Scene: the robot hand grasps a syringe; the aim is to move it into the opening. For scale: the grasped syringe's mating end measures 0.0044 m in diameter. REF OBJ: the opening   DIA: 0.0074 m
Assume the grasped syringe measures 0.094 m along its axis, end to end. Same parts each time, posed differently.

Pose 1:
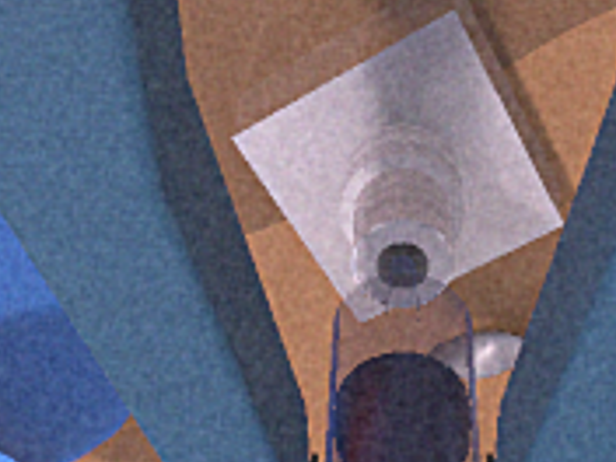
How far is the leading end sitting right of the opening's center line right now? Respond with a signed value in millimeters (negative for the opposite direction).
0.0
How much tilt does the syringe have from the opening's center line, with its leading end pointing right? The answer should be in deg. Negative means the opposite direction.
0
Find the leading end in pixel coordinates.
(402, 266)

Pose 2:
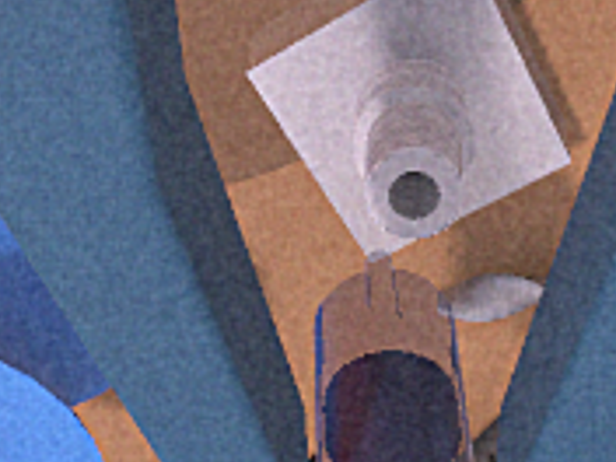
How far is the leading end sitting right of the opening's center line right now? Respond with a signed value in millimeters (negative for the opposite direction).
-4.9
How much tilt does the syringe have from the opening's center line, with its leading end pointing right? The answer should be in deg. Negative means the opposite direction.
-3
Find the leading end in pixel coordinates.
(379, 261)

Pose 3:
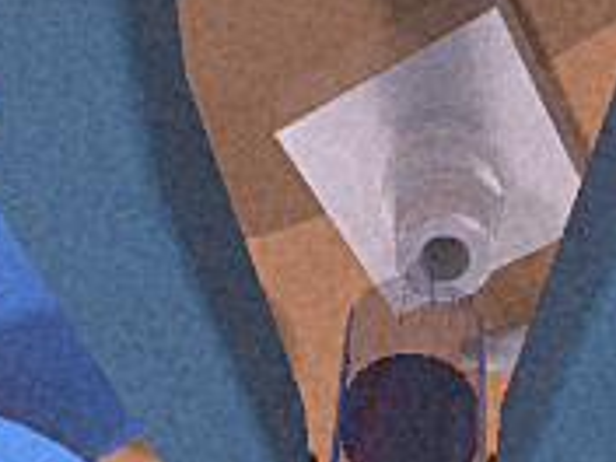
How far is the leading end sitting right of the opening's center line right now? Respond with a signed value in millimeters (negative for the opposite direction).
-3.6
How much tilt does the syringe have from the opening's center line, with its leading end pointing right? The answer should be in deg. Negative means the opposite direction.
+2
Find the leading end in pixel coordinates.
(419, 270)

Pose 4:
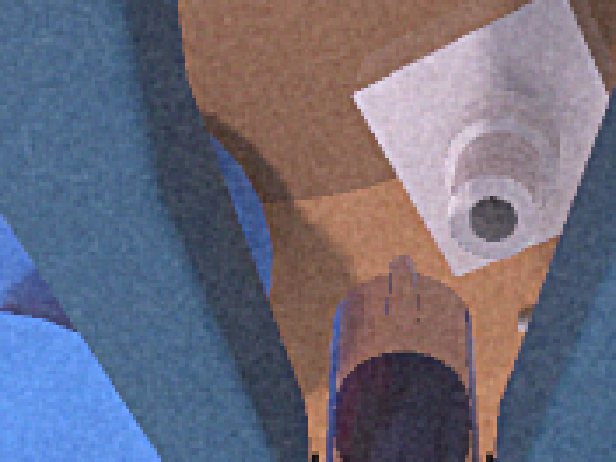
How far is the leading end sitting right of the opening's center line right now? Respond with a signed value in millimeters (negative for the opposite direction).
-11.7
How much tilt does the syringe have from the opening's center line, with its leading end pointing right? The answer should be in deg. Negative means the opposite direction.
-7
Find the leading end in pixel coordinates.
(402, 266)
